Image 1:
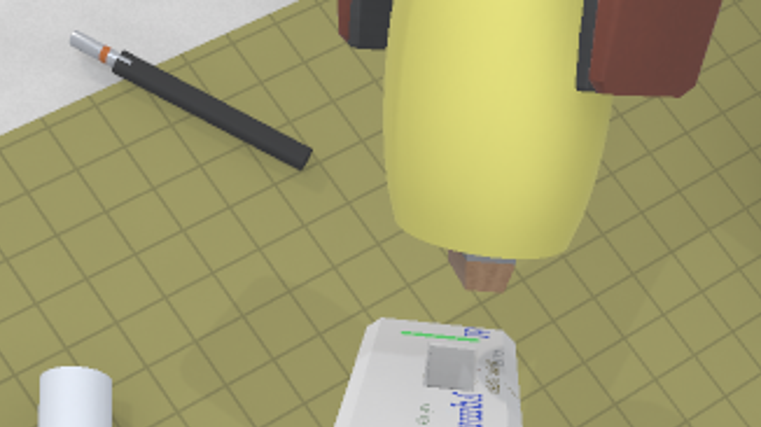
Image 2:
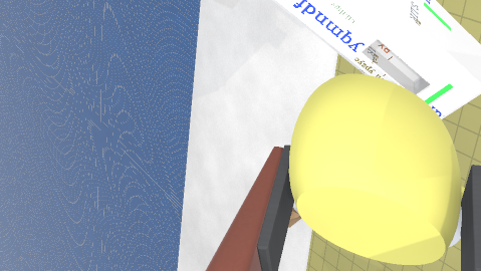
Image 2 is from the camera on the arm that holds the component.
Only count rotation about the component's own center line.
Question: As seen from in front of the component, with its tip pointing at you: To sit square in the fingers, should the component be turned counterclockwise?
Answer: No

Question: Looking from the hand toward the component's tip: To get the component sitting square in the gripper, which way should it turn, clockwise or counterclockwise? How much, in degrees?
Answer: 31° counterclockwise
